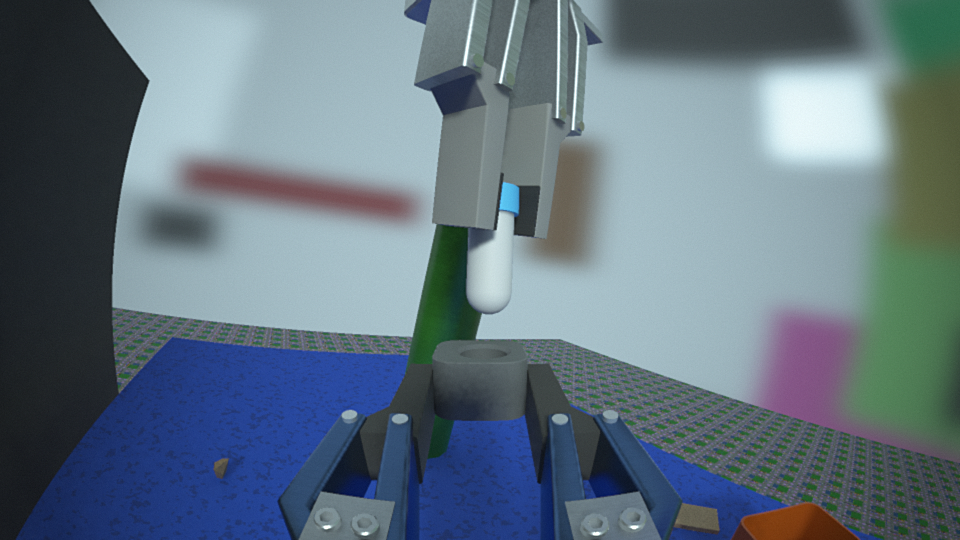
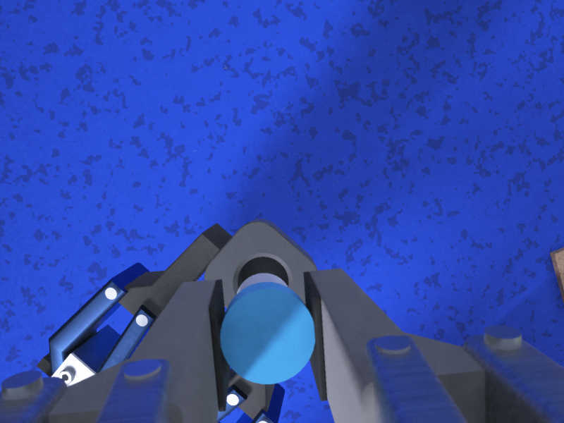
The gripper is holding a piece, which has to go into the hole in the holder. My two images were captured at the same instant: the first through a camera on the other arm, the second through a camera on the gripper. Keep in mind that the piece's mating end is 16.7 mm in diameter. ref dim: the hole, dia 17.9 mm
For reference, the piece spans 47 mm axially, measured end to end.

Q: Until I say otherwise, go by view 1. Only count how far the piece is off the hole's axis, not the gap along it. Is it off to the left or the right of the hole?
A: right

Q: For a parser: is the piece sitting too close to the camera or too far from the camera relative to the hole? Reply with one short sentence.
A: It is too close to the camera.

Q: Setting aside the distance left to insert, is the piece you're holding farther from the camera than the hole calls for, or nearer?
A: Nearer

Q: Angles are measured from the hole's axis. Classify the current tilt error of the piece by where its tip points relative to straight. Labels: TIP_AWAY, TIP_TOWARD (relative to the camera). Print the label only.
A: TIP_TOWARD

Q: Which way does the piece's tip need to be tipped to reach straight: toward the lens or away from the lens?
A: Away from the lens, by 4°.

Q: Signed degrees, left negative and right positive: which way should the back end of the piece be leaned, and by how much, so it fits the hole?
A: -2°
